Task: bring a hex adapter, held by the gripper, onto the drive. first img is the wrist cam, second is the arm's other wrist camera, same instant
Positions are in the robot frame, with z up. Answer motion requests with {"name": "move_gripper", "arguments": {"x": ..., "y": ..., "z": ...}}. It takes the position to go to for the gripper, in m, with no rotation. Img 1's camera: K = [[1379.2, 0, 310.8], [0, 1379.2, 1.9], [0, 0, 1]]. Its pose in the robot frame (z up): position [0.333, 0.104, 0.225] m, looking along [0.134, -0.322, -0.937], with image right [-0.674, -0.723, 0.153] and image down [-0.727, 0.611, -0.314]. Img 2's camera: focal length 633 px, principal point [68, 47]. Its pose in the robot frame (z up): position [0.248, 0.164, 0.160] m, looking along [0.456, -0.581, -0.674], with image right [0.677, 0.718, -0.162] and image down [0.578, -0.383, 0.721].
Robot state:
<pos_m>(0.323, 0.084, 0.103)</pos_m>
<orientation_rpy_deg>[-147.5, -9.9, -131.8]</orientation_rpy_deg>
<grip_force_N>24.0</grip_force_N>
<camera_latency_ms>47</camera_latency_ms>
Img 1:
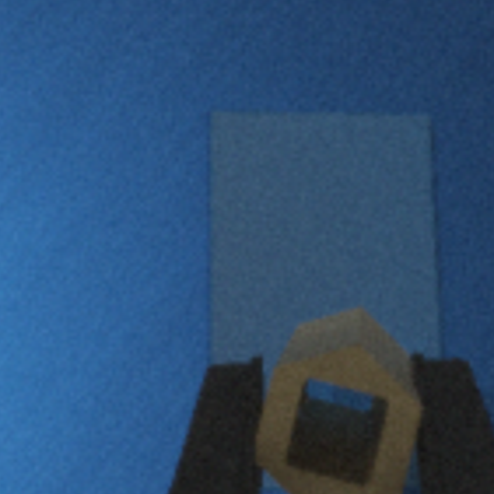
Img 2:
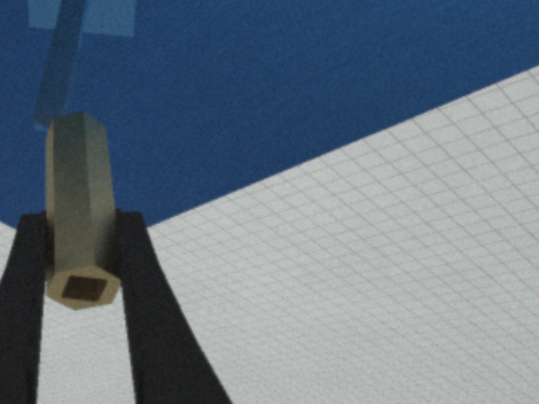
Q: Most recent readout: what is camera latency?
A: 47 ms
